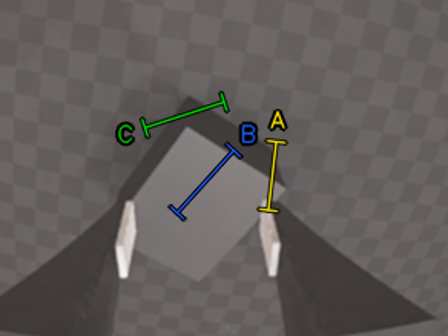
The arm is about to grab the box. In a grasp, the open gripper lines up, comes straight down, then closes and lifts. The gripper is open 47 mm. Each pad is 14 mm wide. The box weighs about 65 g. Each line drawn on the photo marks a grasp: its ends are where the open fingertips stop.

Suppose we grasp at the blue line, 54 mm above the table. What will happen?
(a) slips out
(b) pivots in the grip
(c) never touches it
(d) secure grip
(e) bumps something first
c
